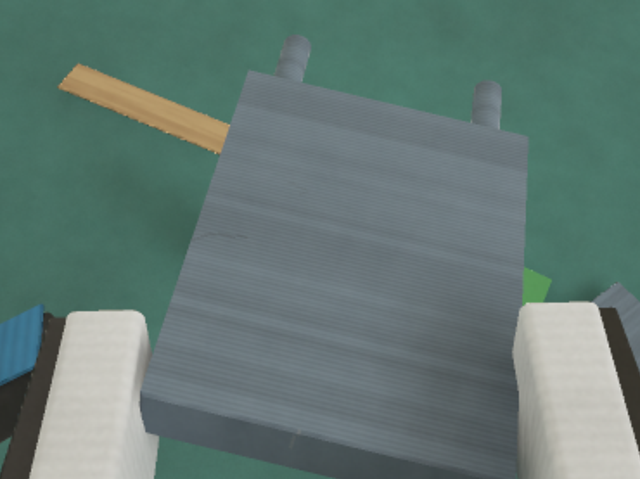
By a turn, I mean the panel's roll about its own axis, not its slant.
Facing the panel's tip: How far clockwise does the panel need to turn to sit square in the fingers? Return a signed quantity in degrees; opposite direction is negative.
11
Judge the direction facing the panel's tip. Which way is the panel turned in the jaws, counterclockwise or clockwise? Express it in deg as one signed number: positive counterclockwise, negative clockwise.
11
